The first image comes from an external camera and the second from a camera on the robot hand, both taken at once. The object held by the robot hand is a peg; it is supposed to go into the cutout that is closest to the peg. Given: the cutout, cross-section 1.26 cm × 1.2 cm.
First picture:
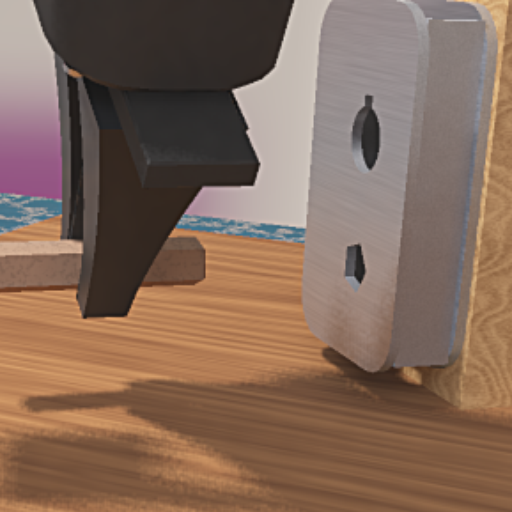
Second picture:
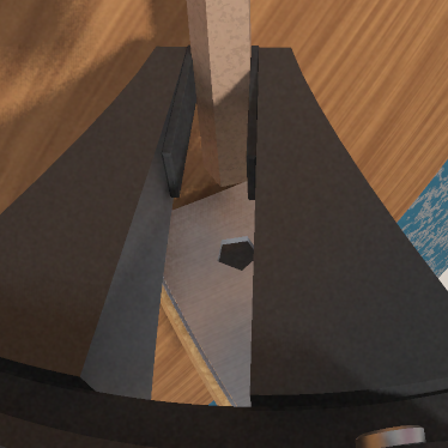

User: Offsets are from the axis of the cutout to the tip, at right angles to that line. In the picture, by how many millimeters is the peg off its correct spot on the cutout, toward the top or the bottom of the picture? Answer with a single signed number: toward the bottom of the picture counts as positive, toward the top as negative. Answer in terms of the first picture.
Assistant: -3 mm
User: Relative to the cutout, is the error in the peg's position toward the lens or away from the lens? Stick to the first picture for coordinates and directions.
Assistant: Toward the lens
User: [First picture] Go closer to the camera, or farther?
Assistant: Farther.
